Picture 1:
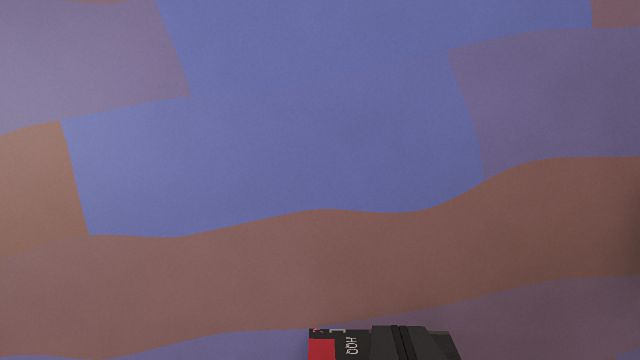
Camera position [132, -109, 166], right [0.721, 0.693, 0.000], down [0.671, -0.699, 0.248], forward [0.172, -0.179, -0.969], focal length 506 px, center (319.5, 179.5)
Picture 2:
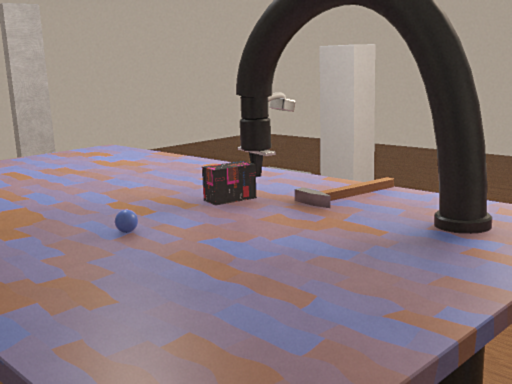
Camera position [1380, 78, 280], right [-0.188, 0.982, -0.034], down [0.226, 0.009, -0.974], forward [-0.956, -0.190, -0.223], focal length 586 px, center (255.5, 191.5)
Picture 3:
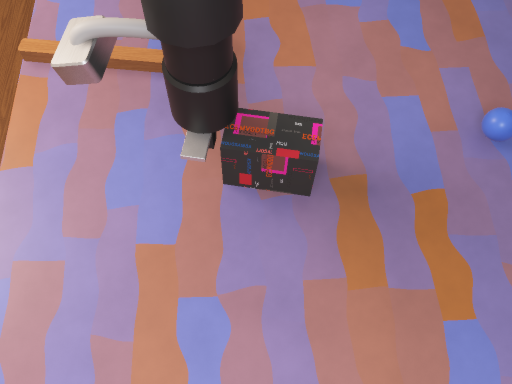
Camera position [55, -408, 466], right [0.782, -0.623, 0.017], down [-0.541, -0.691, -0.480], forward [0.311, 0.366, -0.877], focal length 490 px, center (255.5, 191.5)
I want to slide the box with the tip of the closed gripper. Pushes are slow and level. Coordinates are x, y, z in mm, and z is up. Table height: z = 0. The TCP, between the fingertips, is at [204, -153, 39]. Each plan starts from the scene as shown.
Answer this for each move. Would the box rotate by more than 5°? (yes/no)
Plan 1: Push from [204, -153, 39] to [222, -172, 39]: no
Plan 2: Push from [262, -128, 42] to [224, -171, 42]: yes
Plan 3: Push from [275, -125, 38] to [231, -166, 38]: yes
